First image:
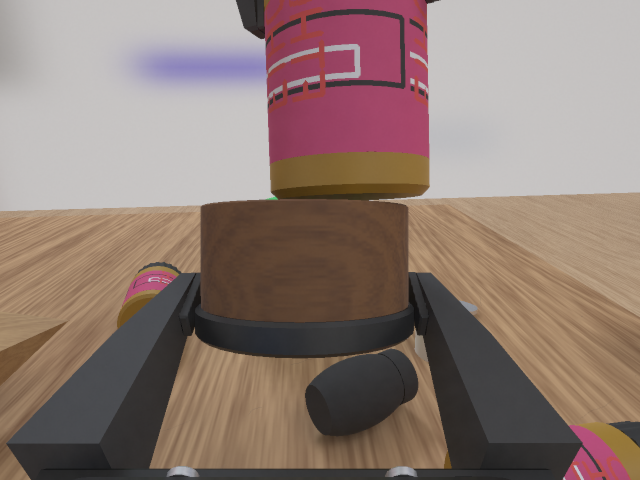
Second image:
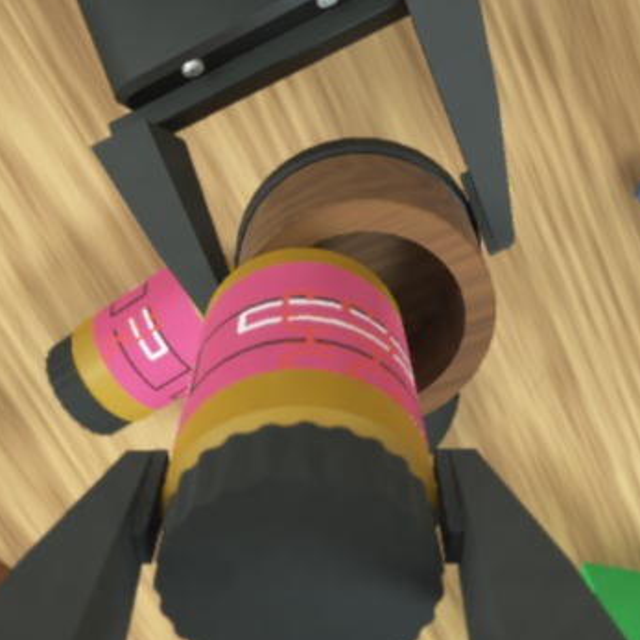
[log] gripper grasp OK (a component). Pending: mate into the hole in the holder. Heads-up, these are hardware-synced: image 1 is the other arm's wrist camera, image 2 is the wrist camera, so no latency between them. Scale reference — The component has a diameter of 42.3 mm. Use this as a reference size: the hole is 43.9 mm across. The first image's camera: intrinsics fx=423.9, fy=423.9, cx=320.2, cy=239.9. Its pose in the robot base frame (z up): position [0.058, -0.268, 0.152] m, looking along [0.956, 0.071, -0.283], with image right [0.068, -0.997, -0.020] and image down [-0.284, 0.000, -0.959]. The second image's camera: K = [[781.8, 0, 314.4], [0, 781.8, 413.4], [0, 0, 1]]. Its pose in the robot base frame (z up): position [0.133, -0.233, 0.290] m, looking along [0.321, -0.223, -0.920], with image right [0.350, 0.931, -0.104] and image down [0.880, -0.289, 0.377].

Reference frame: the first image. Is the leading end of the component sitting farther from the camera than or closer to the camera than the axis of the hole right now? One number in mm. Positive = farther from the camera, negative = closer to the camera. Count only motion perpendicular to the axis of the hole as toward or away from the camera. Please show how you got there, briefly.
The first image: leading end at (349, 197), hole at (305, 207)
The second image: leading end at (302, 337), hole at (363, 327)
Let g be the gap along the axis, d the offset away from the first image's camera, and s the offset to the right in the first image
s ≈ 12.2 mm
In the first image it looks 2.6 mm out along the axis: 1.0 g - 0.07 d = 2.6
In the second image it looks 0.9 mm out along the axis: 0.51 g + 0.82 d + 0.27 s = 0.9
Solving: g = 2.3 mm, d = -4.3 mm
Answer: -4.3
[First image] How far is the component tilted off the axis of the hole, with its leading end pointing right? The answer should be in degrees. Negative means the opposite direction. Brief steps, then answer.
Leading end at (349, 197)
50 mm back along its center line: (344, 8)
If it were straight, that would be at (349, 11)
The difference has a component of 5.0 px left
At about 3.75 px/mm, that's 5.0 / 3.75 = 1.3 mm
Its rear end leans asin(1.3 / 50) = 1° that way, so its leading end points right
Answer: 1
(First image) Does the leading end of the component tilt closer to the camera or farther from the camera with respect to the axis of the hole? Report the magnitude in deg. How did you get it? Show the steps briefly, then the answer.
Leading end at (349, 197)
50 mm back along its center line: (344, 8)
If it were straight, that would be at (349, 11)
The difference has a component of 3.5 px closer to the camera
At about 2.0 px/mm, that's 3.5 / 2.0 = 1.8 mm
Its rear end leans asin(1.8 / 50) = 2° that way, so its leading end points farther from the camera
Answer: 2° farther
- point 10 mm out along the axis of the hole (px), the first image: (305, 171)
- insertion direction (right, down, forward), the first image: [0.00, 1.00, 0.01]
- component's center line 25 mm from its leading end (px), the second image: (302, 402)
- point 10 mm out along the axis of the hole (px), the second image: (365, 352)
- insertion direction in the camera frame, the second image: [0.00, -0.60, 0.80]
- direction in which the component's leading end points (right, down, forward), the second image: [-0.01, -0.57, 0.82]
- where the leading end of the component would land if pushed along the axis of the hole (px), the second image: (303, 331)
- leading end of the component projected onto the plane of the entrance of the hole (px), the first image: (349, 206)
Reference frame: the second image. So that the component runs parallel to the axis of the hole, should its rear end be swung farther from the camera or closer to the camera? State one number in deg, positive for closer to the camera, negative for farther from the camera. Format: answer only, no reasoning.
-2
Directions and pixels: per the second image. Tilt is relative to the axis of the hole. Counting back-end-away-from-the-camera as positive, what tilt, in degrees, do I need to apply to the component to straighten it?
2 degrees
